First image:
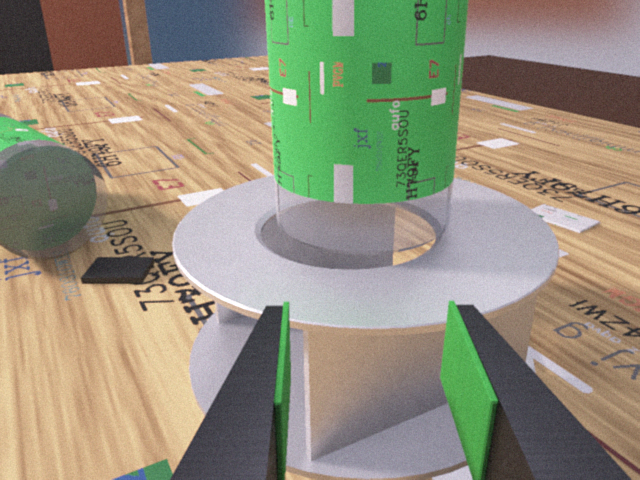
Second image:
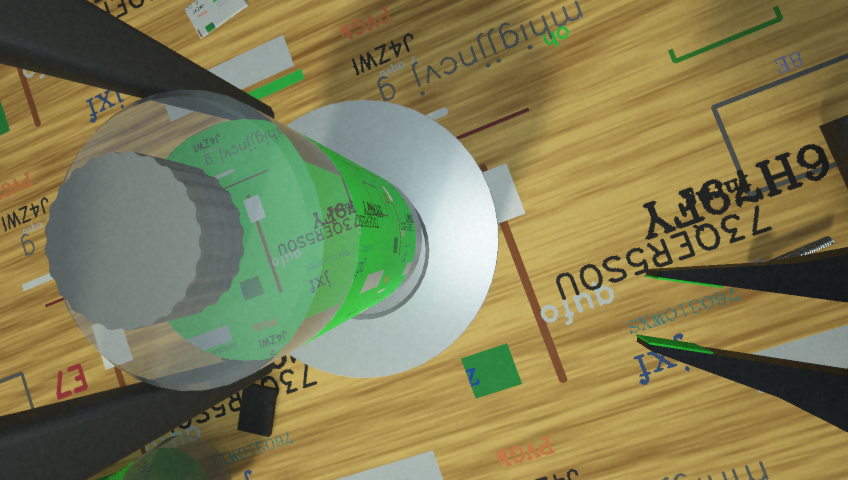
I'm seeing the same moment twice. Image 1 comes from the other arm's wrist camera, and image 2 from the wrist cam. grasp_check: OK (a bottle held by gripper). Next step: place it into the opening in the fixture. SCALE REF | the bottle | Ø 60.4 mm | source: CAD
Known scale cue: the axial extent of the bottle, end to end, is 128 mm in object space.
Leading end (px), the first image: (362, 220)
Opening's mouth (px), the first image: (347, 225)
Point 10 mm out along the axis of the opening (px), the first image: (348, 199)
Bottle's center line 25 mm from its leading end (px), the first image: (363, 151)
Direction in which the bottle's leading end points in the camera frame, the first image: [0.01, 0.92, 0.40]
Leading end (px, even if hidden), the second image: (359, 239)
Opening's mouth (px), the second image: (360, 250)
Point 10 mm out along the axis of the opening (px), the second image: (353, 250)
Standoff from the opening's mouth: 0.0017 m
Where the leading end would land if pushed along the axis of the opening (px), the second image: (360, 239)
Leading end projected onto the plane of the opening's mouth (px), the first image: (362, 224)
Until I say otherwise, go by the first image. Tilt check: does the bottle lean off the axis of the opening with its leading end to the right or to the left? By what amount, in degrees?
0°
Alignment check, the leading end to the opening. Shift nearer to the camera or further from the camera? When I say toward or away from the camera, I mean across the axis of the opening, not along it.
Nearer
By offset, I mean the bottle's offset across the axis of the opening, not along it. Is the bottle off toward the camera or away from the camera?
away from the camera
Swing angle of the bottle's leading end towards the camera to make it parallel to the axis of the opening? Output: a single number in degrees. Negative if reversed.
-1
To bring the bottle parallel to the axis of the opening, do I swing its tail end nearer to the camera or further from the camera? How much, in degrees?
1° nearer
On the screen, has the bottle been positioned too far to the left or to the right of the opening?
It has been positioned too far to the right.
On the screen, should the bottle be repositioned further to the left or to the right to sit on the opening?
It should be repositioned further to the left.
